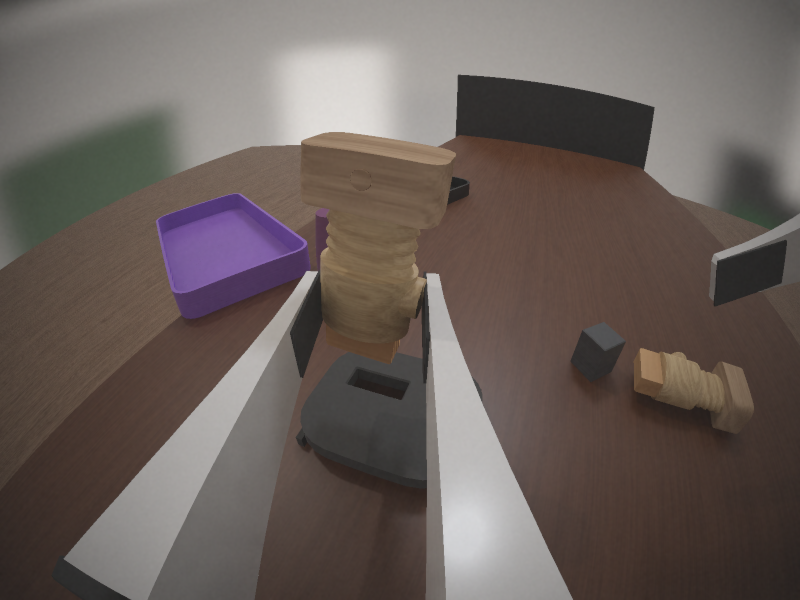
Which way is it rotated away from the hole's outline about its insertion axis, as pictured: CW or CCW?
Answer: CCW
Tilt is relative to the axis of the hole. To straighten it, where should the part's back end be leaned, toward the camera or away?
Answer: It should be leaned away from the camera.
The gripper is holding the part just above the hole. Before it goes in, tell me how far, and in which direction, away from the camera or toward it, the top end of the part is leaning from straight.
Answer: 3 degrees, toward the camera
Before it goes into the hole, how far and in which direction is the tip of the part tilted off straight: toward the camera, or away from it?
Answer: 3° away from the camera
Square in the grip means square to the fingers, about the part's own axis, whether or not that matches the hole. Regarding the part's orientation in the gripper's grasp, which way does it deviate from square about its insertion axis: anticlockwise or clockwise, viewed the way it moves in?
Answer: Clockwise
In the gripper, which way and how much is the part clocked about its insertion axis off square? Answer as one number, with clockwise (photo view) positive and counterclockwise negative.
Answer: 15°
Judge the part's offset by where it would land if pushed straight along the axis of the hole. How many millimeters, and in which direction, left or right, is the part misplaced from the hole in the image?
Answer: 5.1 mm, left
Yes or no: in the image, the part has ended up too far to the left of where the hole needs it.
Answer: Yes
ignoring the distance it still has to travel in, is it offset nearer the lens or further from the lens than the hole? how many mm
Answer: nearer the lens, 8.5 mm
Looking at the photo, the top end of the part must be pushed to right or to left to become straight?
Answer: left
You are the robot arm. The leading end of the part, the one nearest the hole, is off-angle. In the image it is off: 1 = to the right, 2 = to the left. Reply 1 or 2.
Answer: 2
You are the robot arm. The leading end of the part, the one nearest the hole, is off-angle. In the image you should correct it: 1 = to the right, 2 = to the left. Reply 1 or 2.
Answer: 1
